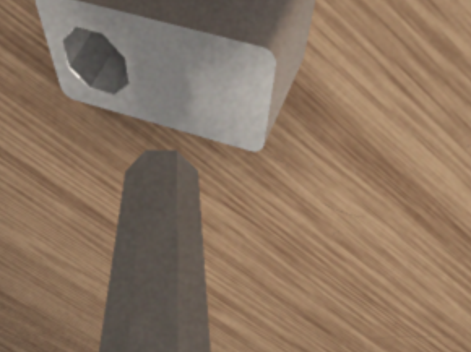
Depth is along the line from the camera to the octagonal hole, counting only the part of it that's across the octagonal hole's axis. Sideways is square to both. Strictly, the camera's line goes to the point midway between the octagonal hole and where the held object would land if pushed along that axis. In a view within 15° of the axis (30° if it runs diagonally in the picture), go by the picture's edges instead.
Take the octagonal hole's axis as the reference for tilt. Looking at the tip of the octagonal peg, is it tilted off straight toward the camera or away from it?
Away
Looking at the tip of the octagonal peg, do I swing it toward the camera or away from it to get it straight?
Toward
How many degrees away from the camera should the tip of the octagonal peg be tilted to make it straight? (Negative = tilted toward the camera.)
-33°
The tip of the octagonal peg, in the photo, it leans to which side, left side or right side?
left
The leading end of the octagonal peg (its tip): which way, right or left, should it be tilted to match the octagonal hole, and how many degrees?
Right, 7°
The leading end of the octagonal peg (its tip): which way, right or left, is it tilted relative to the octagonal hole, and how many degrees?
Left, 7°
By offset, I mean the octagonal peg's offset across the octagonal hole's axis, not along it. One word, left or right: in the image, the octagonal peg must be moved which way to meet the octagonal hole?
left
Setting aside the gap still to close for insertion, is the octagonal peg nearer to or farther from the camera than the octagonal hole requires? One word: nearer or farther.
nearer
